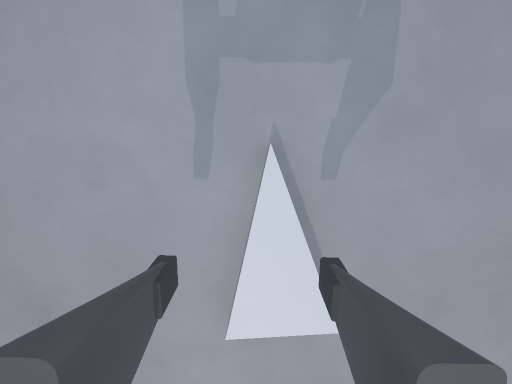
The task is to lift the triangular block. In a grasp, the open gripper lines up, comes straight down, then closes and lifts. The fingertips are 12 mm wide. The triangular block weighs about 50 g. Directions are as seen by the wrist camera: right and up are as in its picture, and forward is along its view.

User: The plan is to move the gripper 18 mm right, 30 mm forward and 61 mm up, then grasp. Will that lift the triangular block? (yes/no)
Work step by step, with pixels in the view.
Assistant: Open fingertips: (226, 141) and (340, 142)
Their height above the table: 7 mm
Way in: clear.
The fingers overlap it by 8 mm from their tips.
Width at the pads: 3 mm
Once gripped, the pads press on it about 15° from head-on.
Weight: about 50 g
Center of mass: (277, 272), 73 mm horizontally from the middle of where it's gripped
The pads can hold that.
Answer: yes
